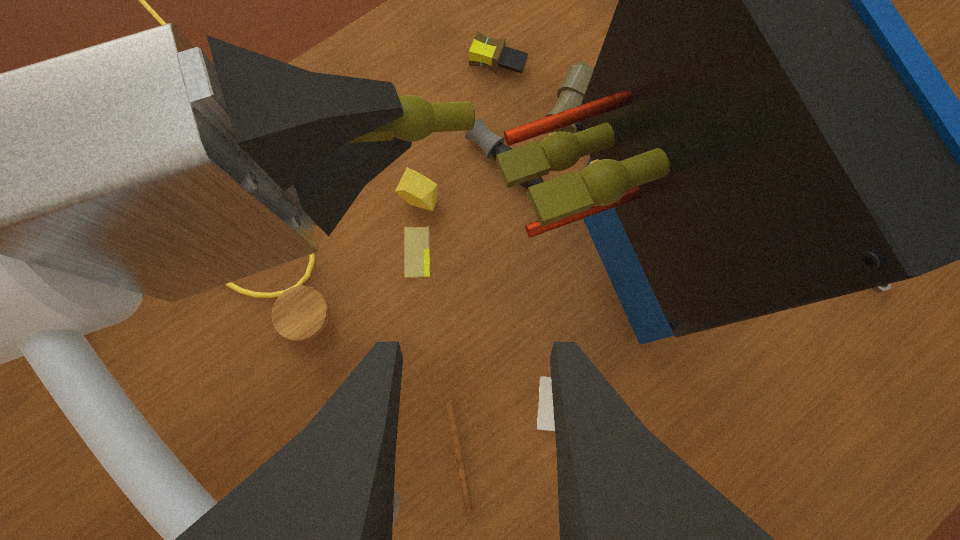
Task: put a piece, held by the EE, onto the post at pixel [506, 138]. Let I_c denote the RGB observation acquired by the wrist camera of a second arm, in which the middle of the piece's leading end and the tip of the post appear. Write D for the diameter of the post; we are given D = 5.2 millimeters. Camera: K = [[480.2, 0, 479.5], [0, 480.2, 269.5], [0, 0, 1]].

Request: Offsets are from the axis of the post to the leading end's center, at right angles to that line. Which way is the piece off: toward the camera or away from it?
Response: Away from the camera, 11.2 mm.
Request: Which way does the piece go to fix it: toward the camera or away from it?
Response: Toward the camera, 11.2 mm.
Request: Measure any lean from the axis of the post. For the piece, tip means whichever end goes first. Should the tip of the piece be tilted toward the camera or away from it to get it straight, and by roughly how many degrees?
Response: Toward the camera, 12°
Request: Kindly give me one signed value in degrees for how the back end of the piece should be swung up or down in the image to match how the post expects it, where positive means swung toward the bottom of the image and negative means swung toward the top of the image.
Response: +14°
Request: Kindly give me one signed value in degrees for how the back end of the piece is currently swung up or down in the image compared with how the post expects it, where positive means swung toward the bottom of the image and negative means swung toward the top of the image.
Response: -14°
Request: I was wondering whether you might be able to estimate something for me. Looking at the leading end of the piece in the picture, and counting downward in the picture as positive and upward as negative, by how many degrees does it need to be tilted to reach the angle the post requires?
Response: -14°
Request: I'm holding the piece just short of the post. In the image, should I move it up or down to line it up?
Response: down
